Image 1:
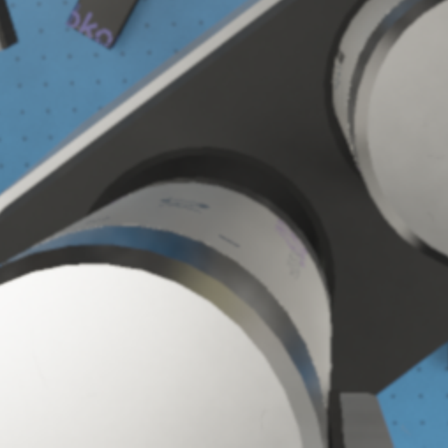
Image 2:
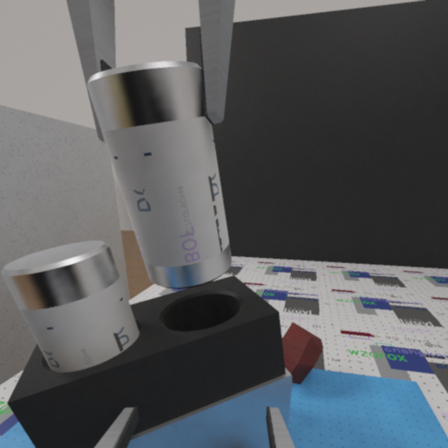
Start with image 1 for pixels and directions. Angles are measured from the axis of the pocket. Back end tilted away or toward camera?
toward
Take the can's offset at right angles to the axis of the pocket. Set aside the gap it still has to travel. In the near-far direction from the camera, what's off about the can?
It's too near the camera.
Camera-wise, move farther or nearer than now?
Farther
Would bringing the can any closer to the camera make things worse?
Yes
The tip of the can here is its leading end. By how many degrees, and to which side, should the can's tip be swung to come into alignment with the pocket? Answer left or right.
4.5 degrees, left
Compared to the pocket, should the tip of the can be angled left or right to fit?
Left.
